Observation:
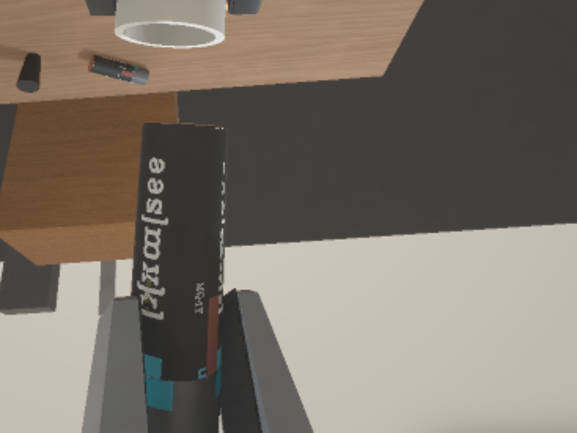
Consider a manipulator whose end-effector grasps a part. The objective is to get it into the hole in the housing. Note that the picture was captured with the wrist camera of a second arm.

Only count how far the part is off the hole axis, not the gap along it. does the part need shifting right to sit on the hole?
no
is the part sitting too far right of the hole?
yes
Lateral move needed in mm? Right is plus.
-5.0 mm
